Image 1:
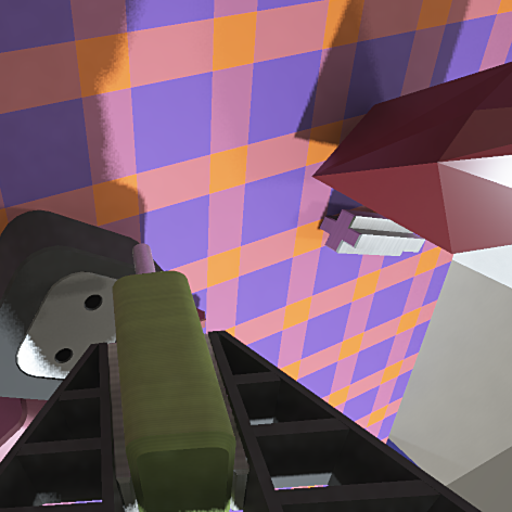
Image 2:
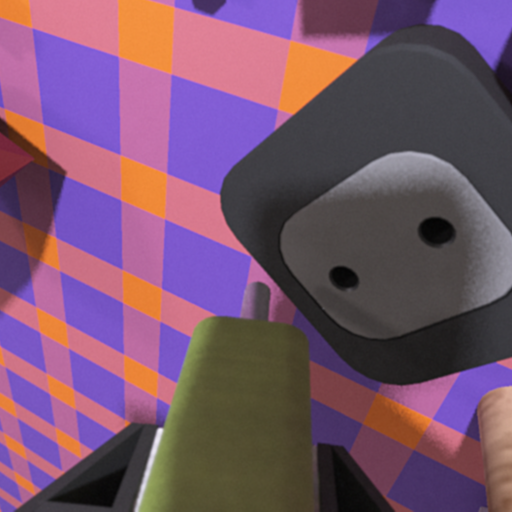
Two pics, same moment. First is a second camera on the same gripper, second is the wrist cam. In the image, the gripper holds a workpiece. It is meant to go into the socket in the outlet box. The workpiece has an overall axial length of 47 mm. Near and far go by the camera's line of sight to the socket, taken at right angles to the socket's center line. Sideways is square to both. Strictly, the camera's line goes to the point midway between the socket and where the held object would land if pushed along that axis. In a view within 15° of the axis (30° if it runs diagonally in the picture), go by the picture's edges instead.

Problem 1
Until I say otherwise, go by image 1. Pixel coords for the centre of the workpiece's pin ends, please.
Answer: x=144, y=276
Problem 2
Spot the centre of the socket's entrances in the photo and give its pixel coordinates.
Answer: x=78, y=329
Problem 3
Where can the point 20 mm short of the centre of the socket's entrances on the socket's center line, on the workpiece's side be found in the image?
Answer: x=104, y=388
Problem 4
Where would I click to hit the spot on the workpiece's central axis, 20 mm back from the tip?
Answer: x=157, y=347
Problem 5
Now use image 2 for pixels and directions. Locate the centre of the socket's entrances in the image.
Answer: x=386, y=257
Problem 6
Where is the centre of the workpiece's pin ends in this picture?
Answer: x=252, y=333
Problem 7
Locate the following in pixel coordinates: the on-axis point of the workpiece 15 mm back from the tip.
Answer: x=241, y=412
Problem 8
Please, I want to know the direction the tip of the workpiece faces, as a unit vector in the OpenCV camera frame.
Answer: [0.02, -0.38, 0.93]
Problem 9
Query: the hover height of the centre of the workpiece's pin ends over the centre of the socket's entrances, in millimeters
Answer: 9.4
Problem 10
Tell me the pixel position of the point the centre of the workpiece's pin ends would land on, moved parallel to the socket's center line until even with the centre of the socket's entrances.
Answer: x=273, y=298
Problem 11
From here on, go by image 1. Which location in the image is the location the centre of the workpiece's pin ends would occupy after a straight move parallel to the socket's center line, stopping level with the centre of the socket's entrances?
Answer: x=128, y=256
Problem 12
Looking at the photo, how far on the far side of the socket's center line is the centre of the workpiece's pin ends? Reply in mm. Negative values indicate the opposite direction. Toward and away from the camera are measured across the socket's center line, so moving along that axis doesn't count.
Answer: -13.0
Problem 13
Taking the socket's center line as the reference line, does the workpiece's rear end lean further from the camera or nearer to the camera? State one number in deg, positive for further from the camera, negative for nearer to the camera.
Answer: 1
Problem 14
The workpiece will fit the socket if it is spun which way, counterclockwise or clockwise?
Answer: clockwise
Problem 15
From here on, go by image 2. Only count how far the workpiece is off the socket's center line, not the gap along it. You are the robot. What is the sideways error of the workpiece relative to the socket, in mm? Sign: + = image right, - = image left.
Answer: -14.7 mm
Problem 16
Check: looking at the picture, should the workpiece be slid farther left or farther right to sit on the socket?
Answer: Farther right
